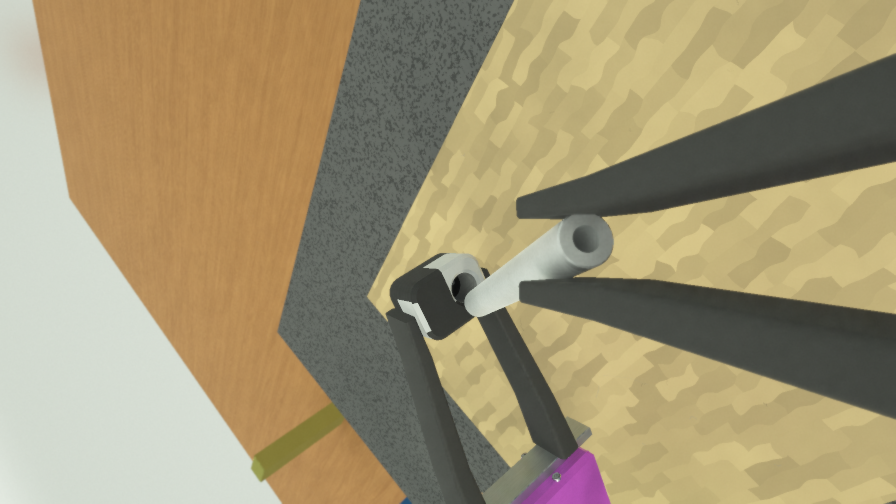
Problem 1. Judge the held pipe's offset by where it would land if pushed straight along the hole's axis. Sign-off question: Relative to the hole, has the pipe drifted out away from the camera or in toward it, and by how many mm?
Out away from the camera, 5.5 mm

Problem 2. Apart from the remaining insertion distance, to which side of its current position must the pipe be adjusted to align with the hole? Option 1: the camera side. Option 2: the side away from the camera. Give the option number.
1

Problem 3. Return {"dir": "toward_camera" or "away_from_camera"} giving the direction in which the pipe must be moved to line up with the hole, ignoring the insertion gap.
{"dir": "toward_camera"}

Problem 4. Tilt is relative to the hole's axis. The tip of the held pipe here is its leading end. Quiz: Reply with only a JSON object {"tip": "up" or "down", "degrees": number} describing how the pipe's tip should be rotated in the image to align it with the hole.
{"tip": "up", "degrees": 8}

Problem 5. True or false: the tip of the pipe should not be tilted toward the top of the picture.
False

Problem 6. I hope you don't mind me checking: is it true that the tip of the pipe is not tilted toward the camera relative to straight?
Yes

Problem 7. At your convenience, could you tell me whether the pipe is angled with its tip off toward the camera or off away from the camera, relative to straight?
Away

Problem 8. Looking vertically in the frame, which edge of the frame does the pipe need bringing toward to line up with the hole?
The top edge

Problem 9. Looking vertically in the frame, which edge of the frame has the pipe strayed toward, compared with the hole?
The bottom edge

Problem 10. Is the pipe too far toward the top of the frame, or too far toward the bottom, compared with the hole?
Too far toward the bottom
